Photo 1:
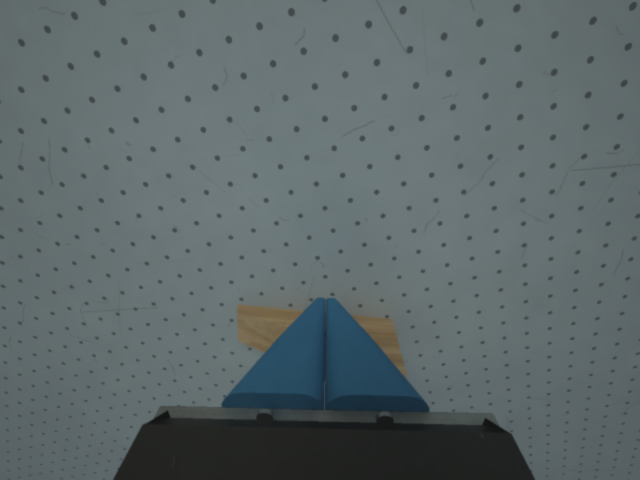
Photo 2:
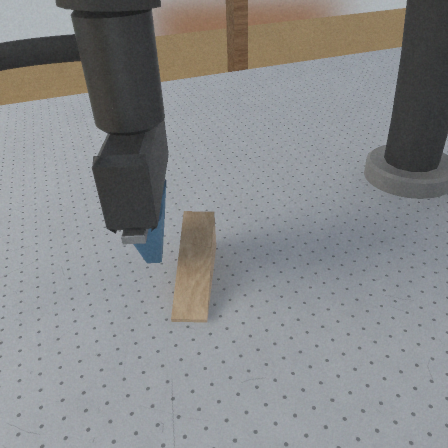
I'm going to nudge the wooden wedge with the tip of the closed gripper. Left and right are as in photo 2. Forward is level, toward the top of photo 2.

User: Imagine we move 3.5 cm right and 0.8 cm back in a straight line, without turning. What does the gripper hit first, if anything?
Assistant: The wooden wedge
